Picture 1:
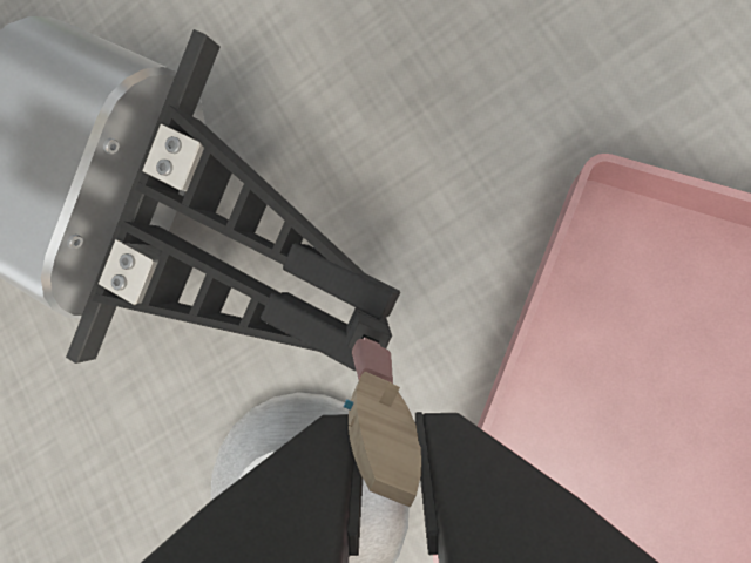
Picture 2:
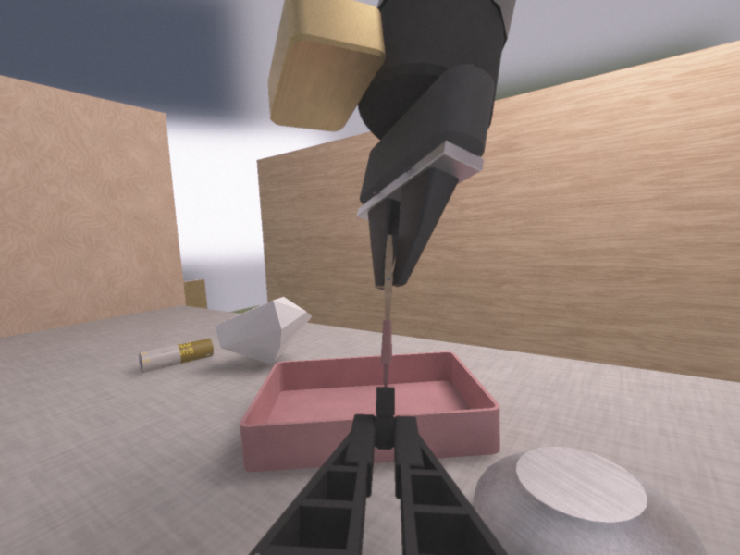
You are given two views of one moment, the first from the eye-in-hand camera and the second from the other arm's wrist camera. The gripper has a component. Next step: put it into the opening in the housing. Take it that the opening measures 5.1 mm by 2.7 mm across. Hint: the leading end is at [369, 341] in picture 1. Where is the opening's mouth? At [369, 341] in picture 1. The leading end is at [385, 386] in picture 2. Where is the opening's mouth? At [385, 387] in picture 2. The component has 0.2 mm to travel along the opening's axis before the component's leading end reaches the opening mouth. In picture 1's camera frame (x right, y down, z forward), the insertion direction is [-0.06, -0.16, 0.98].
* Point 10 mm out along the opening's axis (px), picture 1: [371, 352]
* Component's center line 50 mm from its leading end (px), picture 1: [382, 422]
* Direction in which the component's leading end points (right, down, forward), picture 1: [-0.06, -0.17, 0.98]
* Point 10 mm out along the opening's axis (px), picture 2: [386, 364]
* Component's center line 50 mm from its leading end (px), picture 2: [388, 278]
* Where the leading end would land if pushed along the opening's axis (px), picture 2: [385, 387]
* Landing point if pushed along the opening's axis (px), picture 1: [369, 341]
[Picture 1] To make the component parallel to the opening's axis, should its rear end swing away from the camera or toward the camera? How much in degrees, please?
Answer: 0°
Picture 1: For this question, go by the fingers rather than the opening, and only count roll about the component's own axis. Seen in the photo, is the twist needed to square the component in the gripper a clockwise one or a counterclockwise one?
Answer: It's a counterclockwise twist.
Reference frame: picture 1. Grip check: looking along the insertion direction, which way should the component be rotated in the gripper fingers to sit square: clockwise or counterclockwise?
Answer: Counterclockwise
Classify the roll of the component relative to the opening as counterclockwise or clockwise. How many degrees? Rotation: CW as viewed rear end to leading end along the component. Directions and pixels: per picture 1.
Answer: 0°
